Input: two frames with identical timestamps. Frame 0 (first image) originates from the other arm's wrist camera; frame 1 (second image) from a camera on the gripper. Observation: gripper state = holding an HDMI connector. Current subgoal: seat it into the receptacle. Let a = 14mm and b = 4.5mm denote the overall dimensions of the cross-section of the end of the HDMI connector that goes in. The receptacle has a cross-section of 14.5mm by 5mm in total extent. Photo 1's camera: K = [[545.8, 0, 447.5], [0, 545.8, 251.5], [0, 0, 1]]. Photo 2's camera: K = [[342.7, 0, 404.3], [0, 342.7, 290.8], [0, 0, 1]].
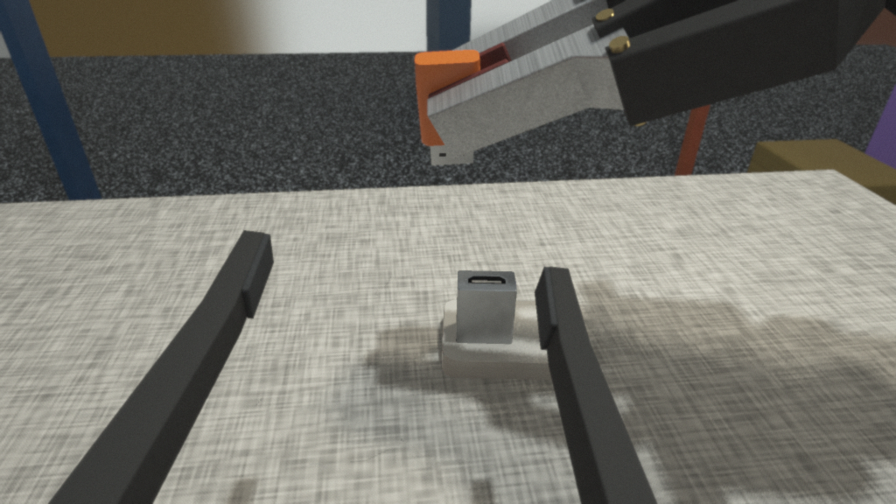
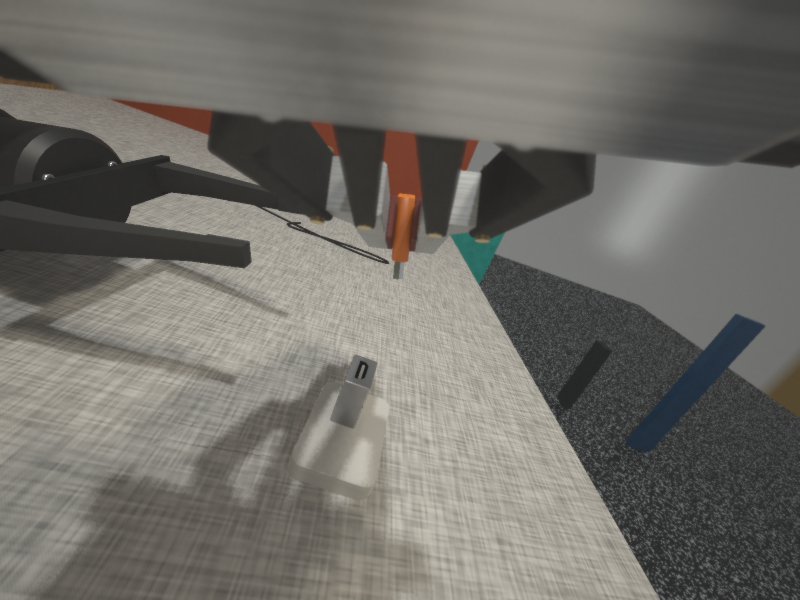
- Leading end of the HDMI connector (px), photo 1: [452, 160]
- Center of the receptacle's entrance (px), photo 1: [486, 279]
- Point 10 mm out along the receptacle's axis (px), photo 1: [488, 258]
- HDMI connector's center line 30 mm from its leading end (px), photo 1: [448, 79]
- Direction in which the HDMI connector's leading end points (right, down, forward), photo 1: [0.05, 0.68, 0.73]
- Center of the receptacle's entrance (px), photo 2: [362, 370]
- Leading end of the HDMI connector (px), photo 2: [398, 275]
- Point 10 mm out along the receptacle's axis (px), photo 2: [368, 354]
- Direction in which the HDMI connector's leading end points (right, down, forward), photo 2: [-0.11, 0.93, 0.34]
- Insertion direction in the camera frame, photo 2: [-0.34, 0.85, 0.39]
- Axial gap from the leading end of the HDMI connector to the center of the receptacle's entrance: 49.1 mm
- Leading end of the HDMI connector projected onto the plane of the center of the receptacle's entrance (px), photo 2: [367, 354]
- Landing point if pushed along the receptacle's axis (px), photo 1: [450, 279]
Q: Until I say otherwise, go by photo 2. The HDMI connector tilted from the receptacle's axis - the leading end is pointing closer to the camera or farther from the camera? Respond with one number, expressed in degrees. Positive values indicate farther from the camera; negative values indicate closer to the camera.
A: -3
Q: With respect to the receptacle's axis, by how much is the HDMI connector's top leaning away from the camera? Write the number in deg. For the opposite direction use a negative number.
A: 3
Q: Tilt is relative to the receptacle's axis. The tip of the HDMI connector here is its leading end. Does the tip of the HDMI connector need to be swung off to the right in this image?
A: No.
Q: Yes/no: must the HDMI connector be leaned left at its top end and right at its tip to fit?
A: no
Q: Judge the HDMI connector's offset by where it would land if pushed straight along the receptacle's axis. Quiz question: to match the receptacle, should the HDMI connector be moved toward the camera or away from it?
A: Toward it
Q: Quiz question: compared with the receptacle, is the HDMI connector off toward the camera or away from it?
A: Away from it
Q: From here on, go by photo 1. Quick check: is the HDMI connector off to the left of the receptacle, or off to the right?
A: It's off to the left.
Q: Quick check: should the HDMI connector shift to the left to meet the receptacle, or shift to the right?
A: It should shift to the right.
